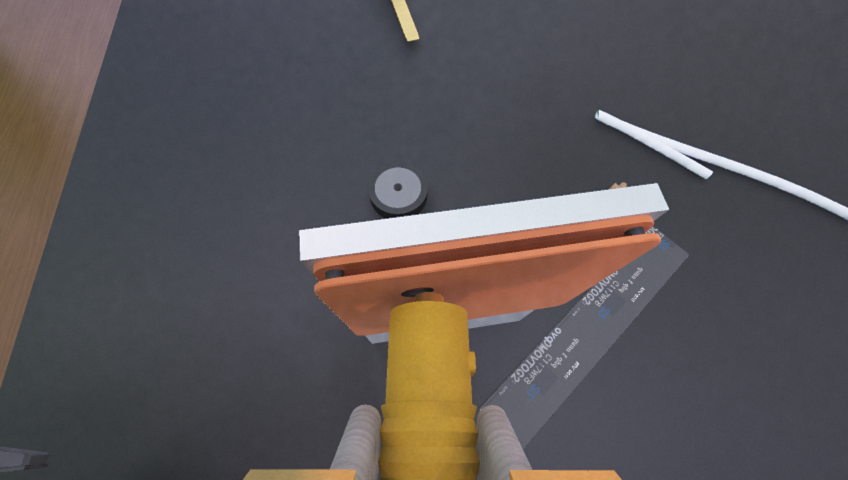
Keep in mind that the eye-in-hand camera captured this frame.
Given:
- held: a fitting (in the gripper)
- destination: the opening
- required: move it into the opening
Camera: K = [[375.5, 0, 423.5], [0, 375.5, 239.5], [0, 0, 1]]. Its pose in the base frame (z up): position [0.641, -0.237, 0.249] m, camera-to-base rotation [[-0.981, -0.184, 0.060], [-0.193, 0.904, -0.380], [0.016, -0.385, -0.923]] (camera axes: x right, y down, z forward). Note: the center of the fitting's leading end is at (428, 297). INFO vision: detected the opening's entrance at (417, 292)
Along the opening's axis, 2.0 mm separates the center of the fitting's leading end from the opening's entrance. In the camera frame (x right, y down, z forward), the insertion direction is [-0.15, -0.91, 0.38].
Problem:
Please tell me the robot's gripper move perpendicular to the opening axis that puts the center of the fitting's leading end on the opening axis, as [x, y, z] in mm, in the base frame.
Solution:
[2.8, 1.0, -0.2]
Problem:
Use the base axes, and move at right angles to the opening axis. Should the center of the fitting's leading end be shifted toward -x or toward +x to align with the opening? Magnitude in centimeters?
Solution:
+x, 0.28 cm
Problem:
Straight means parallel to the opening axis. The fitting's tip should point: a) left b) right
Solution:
a
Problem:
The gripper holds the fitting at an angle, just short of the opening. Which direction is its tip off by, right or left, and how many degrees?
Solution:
Right, 9 degrees
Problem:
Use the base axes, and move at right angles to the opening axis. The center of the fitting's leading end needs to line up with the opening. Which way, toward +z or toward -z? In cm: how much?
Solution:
-z, 0.02 cm
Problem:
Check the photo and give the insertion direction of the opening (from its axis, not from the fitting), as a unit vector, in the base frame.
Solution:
[0.34, -0.94, 0.00]
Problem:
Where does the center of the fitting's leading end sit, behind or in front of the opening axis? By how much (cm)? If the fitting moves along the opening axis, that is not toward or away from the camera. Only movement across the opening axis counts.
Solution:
0.00 cm
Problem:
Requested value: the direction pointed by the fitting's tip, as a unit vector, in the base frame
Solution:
[0.18, -0.98, -0.12]
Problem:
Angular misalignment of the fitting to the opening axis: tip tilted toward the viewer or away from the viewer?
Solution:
Away
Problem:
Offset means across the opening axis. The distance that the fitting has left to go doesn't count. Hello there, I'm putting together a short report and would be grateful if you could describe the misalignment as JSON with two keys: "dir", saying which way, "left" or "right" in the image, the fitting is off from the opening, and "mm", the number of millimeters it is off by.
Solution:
{"dir": "right", "mm": 3.0}
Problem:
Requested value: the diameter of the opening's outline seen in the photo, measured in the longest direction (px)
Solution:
30 px
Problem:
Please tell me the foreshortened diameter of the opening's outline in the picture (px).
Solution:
8 px
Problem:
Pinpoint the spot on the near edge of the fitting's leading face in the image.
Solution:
(428, 291)
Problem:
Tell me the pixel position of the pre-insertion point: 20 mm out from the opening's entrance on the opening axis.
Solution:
(428, 362)
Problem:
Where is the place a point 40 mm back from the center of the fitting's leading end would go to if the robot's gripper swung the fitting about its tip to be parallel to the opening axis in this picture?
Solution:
(453, 449)
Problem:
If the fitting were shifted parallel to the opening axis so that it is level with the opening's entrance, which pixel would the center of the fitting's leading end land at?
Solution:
(427, 290)
